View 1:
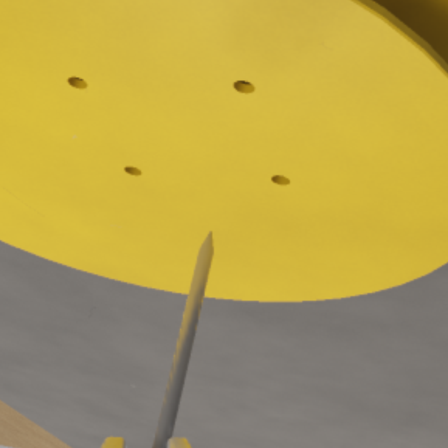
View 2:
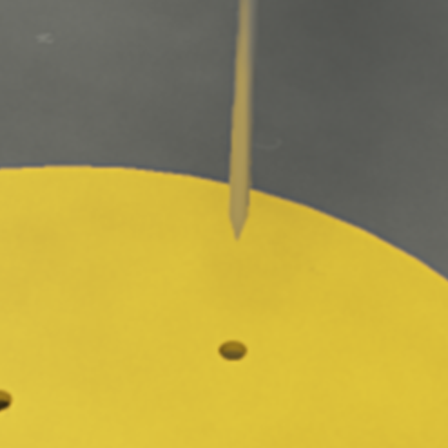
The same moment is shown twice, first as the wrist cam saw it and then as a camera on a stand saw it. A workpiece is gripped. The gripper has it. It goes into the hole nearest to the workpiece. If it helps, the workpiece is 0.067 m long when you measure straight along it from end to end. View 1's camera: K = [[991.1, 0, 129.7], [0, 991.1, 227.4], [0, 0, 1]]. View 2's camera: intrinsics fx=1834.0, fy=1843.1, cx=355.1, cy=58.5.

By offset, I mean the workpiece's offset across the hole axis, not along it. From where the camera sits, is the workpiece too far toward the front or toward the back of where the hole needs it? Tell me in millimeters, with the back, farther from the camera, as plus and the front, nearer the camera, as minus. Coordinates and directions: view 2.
-6.6 mm
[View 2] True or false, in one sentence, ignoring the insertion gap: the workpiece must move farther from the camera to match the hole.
True, it must move farther from the camera.
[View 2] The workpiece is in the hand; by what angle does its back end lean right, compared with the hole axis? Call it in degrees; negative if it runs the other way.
+1
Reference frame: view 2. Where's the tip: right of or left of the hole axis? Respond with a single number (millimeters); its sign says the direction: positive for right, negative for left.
+0.2
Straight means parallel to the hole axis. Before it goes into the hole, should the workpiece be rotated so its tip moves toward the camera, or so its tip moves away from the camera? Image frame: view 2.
It should be rotated so its tip moves away from the camera.
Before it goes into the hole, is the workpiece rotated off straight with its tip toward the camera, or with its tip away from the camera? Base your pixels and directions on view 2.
It's rotated with its tip toward the camera.
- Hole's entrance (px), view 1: (244, 87)
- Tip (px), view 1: (210, 231)
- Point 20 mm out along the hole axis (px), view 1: (222, 174)
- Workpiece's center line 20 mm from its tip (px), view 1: (189, 323)
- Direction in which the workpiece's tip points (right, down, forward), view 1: [0.23, -0.83, 0.51]
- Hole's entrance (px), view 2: (232, 350)
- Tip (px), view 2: (237, 239)
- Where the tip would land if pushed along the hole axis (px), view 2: (233, 381)
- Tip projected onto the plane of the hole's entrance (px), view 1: (242, 104)
